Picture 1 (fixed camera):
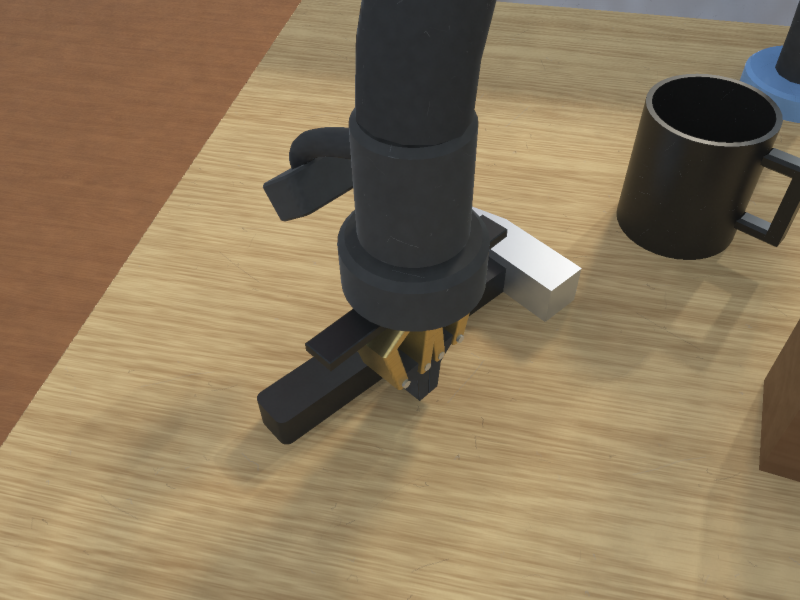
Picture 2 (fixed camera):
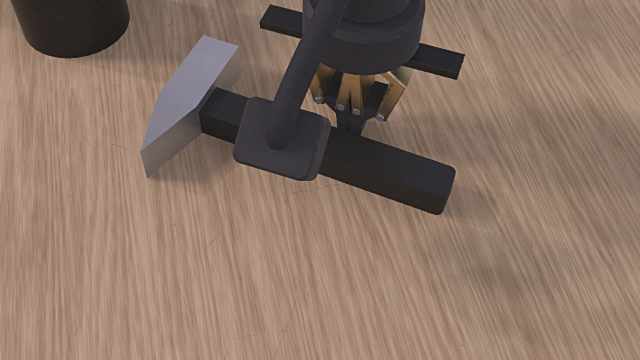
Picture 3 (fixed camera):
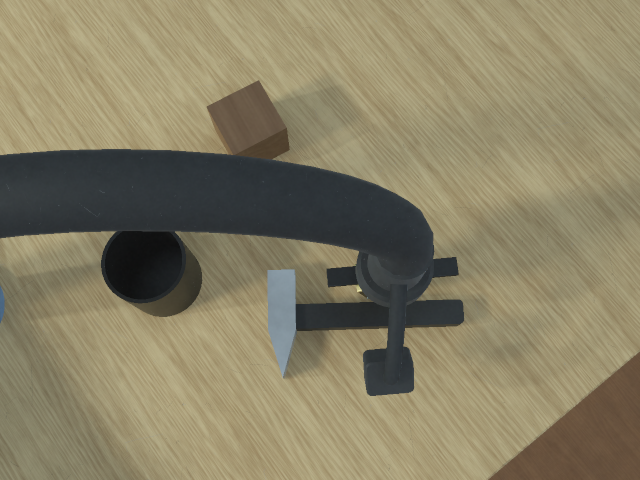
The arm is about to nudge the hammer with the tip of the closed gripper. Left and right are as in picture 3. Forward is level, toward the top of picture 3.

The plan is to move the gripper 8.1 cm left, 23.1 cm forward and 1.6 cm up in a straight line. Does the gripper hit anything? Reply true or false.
false
